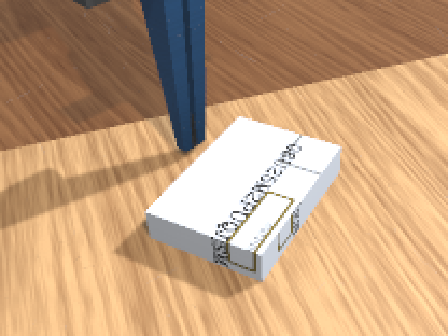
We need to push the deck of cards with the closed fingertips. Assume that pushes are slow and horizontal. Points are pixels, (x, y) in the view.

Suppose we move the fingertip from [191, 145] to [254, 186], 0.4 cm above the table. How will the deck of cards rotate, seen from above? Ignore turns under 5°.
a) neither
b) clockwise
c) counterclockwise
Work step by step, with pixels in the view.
In the view, it goes mostly right.
The center of mass is at [249, 190]. Projected to the push's height, it's at [249, 196].
The push's line passes above the center of mass.
Pushing right, above the center of mass, turns it clockwise.
Answer: b
